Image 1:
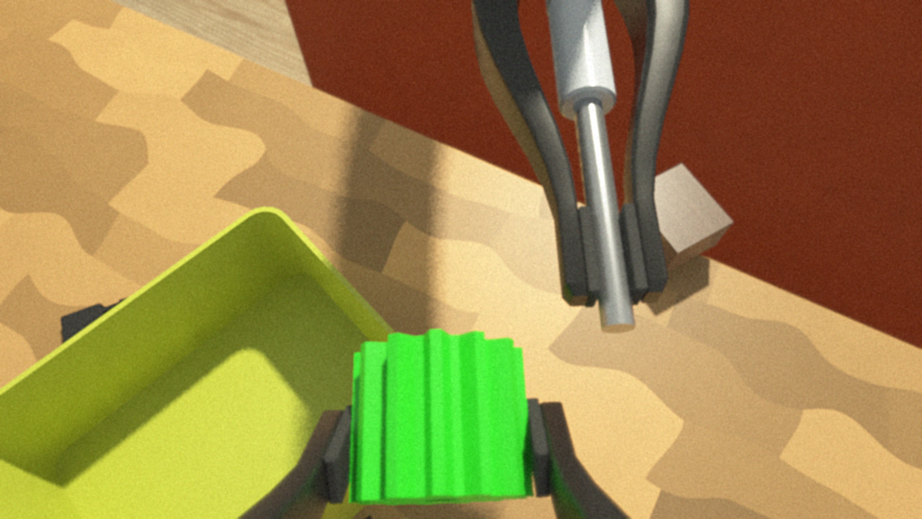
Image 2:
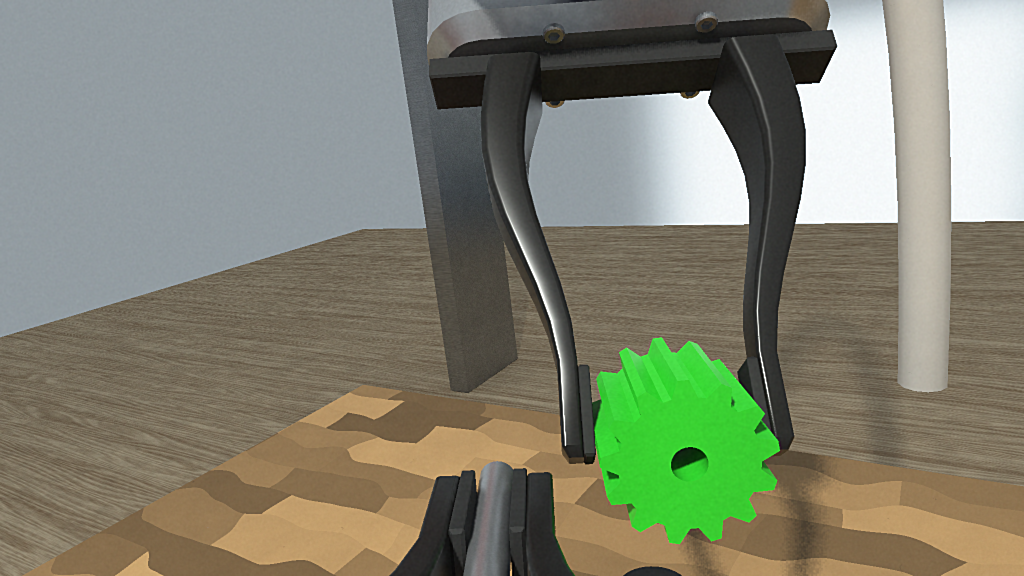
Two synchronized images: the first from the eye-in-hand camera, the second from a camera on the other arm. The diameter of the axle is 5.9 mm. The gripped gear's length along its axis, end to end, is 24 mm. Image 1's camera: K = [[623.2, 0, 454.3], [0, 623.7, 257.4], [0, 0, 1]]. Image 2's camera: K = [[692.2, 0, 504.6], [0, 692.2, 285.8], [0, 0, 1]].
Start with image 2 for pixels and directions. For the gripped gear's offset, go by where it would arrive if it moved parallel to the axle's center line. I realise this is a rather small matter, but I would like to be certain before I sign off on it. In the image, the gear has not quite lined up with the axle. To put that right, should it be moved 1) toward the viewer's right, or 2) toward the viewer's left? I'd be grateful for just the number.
2

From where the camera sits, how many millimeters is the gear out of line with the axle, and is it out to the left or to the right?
31 mm, to the right

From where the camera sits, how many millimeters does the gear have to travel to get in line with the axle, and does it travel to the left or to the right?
31 mm, to the left
